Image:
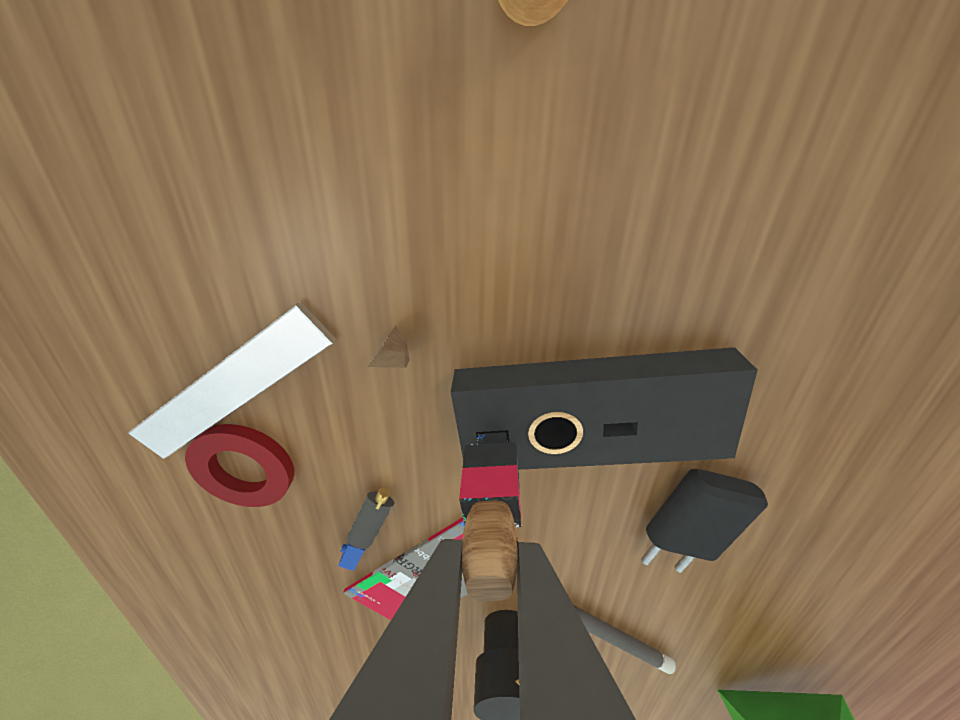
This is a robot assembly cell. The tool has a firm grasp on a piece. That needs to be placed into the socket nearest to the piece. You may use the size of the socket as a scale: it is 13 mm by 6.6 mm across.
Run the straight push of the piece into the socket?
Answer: Yes. It's lined up and straight, so push it straight in.

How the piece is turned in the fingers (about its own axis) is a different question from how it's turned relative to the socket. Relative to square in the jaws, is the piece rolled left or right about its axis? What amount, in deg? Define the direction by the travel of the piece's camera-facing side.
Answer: Left, 7°

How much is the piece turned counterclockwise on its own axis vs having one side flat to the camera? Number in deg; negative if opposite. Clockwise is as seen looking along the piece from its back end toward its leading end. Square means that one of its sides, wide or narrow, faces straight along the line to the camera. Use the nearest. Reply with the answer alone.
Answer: 7

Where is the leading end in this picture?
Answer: (492, 437)

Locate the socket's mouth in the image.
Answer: (492, 437)

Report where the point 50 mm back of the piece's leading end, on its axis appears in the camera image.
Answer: (490, 549)

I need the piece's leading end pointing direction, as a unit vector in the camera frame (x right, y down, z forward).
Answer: [0.04, -0.51, 0.86]

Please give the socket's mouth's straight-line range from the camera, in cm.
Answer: 16.9 cm

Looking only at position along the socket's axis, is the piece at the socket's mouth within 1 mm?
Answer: Yes

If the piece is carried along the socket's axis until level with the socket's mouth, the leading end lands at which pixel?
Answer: (492, 437)

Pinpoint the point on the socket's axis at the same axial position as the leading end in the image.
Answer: (492, 437)

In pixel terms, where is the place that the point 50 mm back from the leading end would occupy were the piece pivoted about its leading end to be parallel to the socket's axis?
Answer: (489, 549)
